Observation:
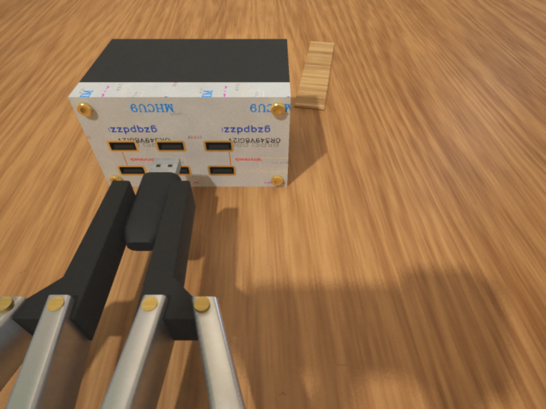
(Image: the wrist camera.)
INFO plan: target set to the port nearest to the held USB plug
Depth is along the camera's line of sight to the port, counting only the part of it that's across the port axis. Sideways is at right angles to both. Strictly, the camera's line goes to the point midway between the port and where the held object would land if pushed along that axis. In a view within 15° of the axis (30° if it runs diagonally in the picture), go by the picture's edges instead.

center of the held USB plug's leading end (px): (167, 161)
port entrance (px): (170, 146)
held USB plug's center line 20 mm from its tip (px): (158, 191)
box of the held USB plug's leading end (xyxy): [153, 157, 181, 165]
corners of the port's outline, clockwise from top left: (156, 142), (182, 142), (184, 150), (159, 150)
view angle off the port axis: 40°
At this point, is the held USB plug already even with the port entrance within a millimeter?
no
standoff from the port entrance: 11.2 mm
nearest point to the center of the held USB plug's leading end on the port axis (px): (166, 161)
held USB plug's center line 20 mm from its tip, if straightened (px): (158, 191)
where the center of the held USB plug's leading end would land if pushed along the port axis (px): (172, 146)
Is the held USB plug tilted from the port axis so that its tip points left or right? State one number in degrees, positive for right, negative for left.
0
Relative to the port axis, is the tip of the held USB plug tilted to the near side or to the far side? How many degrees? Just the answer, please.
0°
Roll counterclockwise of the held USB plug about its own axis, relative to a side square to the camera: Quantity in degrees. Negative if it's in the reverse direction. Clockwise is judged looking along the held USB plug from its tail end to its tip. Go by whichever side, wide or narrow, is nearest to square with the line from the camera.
25
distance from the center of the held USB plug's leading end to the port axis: 0.9 mm
